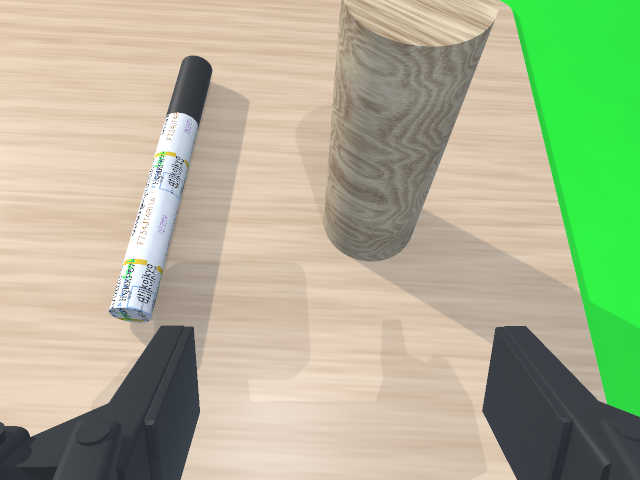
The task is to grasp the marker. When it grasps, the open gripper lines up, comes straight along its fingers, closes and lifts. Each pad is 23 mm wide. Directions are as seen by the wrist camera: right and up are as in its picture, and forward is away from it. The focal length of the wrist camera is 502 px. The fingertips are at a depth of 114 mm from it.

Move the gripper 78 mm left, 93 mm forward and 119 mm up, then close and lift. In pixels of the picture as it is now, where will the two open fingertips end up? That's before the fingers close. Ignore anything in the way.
(61, 20) and (223, 24)

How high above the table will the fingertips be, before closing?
59 mm

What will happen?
The fingers miss it, and close on air.

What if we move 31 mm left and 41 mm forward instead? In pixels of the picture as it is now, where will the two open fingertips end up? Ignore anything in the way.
(128, 335) and (344, 335)

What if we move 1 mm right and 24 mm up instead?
(201, 263) and (491, 265)

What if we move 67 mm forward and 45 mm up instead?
(243, 196) and (426, 198)

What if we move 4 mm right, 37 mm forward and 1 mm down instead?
(241, 342) and (459, 342)
